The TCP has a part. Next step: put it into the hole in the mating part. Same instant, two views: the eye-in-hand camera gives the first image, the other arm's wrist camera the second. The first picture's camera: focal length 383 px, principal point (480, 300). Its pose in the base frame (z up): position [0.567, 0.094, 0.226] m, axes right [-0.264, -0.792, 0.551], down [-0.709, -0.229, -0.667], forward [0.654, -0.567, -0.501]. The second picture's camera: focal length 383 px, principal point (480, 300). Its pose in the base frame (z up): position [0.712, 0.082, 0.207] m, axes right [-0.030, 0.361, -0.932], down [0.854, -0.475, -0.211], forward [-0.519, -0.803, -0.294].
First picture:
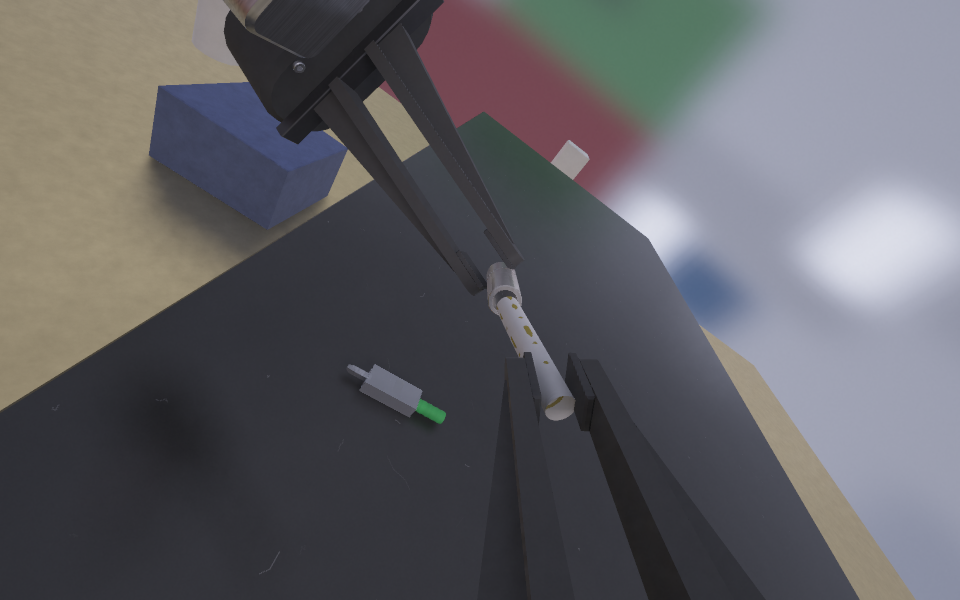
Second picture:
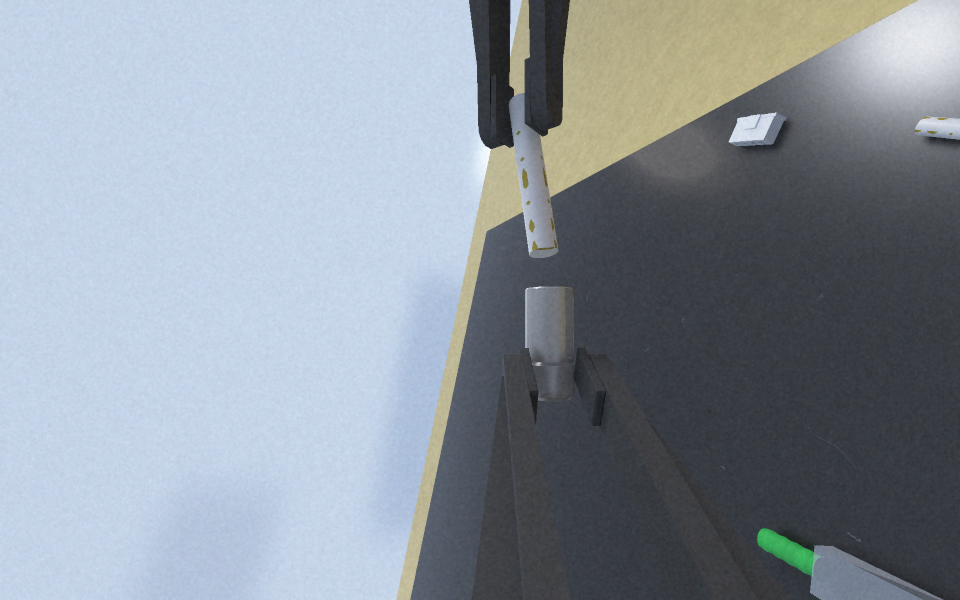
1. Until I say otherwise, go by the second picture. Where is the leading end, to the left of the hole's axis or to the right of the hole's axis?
left

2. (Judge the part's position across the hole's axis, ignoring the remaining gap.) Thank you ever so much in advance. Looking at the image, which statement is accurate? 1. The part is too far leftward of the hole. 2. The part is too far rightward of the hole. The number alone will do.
1

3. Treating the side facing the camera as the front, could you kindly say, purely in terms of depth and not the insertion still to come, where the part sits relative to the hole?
In front of it

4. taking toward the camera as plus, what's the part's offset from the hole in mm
+1.9 mm

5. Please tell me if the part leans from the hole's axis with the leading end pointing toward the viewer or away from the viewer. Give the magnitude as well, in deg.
toward, 11°

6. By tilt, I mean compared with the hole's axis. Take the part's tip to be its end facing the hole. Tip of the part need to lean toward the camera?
No

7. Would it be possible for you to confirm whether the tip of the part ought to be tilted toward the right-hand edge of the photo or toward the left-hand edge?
It ought to be tilted toward the left-hand edge.
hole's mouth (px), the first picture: (504, 301)
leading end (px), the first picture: (507, 306)
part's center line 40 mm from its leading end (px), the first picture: (548, 385)
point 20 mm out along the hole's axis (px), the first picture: (508, 326)
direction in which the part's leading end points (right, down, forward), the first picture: [-0.20, -0.48, 0.85]
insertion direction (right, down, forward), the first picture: [0.00, -0.40, 0.92]
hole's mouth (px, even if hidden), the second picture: (548, 288)
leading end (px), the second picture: (543, 252)
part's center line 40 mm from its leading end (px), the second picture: (524, 125)
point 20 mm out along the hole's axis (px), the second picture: (548, 214)
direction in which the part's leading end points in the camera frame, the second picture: [0.09, 0.96, -0.26]
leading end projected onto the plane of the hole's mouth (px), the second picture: (544, 287)
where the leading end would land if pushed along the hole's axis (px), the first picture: (505, 295)

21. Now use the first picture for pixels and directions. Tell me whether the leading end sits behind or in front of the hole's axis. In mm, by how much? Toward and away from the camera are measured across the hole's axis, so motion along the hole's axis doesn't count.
in front, 2.2 mm

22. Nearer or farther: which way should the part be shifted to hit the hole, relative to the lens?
Farther
